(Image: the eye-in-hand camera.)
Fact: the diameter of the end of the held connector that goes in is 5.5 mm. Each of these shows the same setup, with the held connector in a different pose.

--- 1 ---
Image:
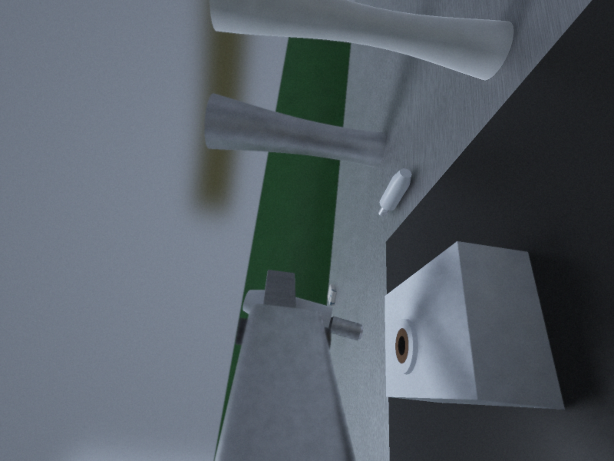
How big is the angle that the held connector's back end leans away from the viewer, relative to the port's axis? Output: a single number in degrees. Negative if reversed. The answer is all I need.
9
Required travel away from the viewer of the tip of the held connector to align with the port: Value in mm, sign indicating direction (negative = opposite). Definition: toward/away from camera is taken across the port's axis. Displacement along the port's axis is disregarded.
-3.0
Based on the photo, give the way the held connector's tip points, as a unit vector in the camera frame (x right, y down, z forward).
[0.96, 0.24, -0.11]

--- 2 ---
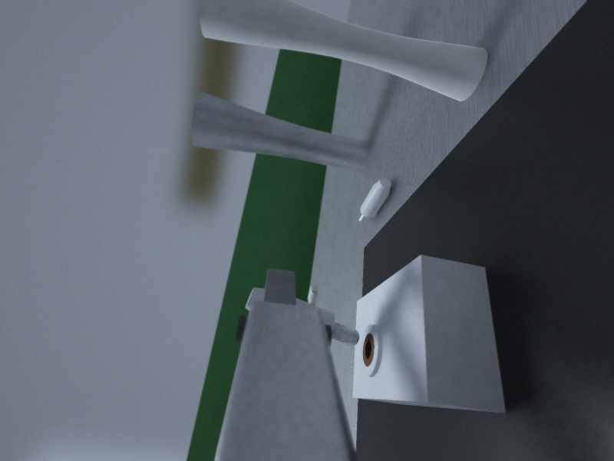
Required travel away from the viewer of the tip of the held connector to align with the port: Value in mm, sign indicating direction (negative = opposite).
-3.0
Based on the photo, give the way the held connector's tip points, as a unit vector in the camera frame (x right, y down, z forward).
[0.92, 0.38, 0.11]

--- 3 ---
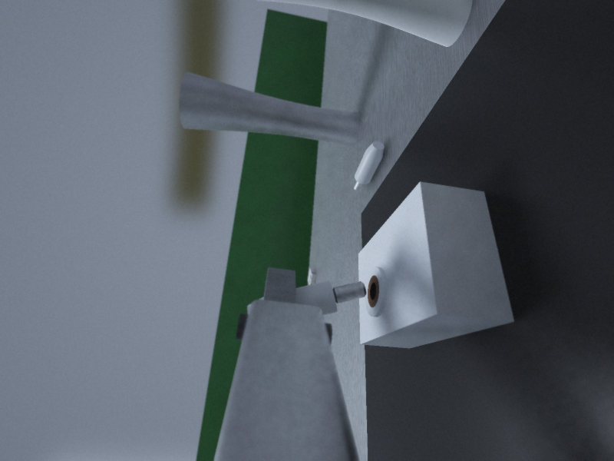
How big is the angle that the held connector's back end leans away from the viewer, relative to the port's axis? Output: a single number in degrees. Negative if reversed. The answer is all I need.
10
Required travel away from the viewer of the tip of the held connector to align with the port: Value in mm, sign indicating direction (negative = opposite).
-1.1
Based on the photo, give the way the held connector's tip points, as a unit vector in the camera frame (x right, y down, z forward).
[0.97, -0.23, 0.02]

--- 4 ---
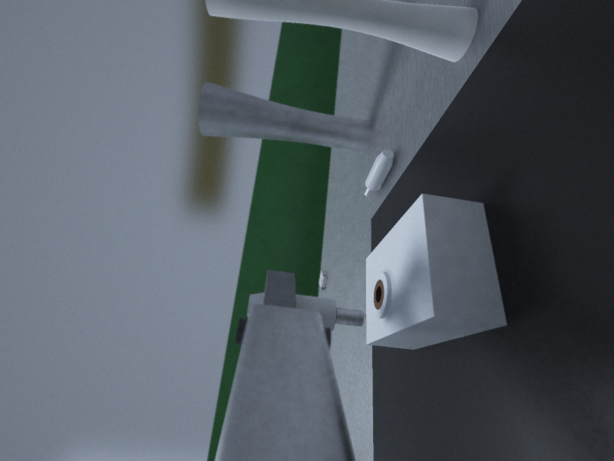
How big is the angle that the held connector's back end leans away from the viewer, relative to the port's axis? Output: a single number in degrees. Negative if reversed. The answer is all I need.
0
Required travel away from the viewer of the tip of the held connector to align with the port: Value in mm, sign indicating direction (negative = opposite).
1.8
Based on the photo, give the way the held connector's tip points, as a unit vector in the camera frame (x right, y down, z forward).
[0.99, 0.14, 0.10]

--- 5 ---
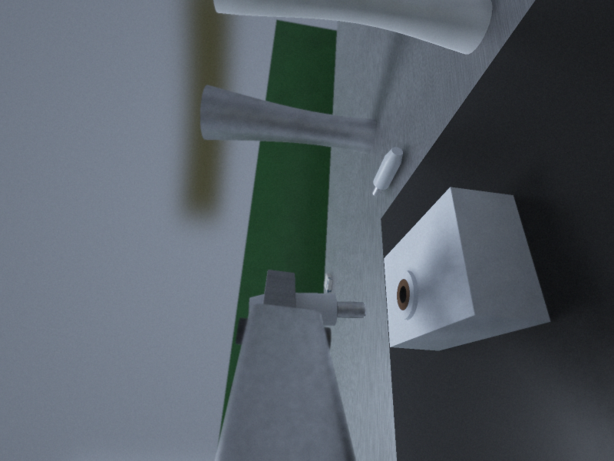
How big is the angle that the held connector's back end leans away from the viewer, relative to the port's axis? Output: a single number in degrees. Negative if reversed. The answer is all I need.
0
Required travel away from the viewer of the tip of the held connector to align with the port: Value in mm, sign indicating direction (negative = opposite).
-3.9
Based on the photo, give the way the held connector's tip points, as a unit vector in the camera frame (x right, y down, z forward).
[0.99, 0.04, 0.12]
